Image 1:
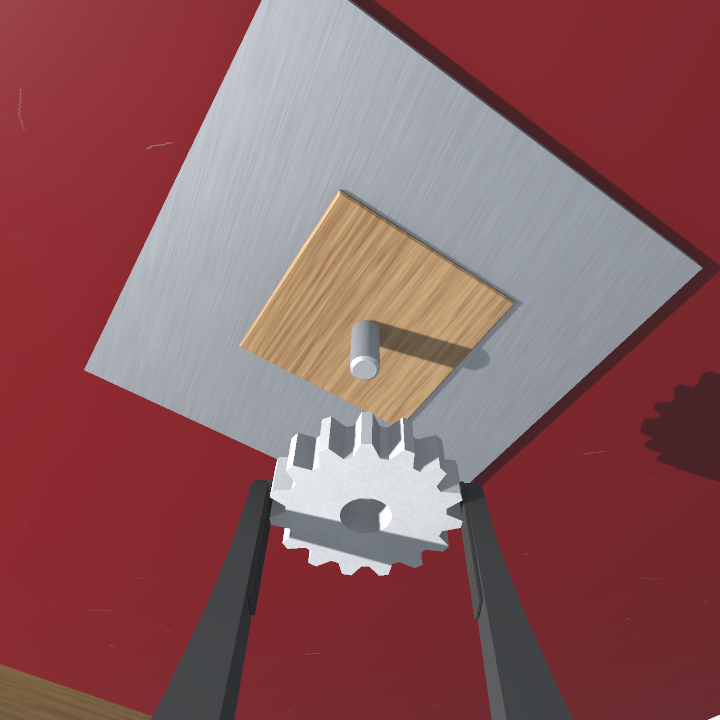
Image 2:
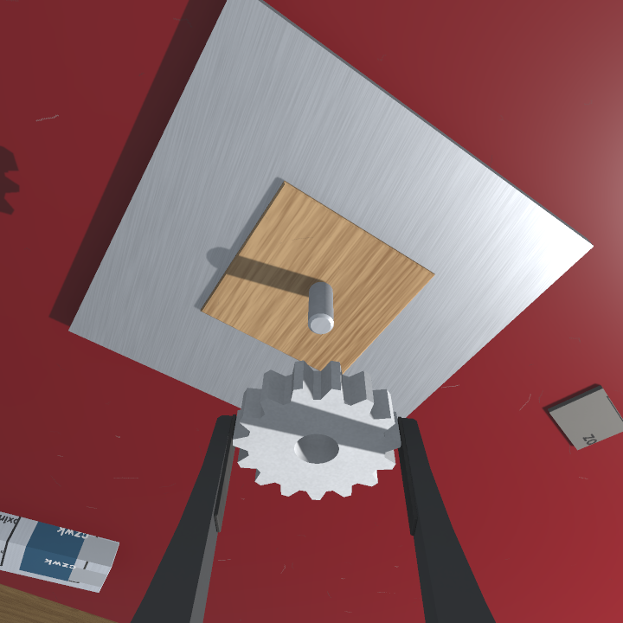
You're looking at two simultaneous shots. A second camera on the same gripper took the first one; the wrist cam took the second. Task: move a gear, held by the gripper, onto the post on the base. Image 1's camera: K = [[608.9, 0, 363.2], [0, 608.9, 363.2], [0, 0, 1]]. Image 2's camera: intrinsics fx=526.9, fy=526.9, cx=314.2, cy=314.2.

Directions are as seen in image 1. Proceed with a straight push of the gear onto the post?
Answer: Yes. It's lined up and straight, so guide it straight on.
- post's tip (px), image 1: (364, 370)
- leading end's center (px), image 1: (366, 482)
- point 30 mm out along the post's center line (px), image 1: (363, 442)
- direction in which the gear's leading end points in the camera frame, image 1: [0.02, -0.58, 0.82]
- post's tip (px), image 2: (320, 325)
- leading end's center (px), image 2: (316, 419)
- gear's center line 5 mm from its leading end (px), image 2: (316, 434)
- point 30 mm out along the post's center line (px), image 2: (320, 389)
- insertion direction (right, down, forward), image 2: [0.01, -0.58, 0.81]
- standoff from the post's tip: 42 mm
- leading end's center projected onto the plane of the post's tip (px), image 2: (318, 323)
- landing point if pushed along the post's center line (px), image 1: (367, 372)
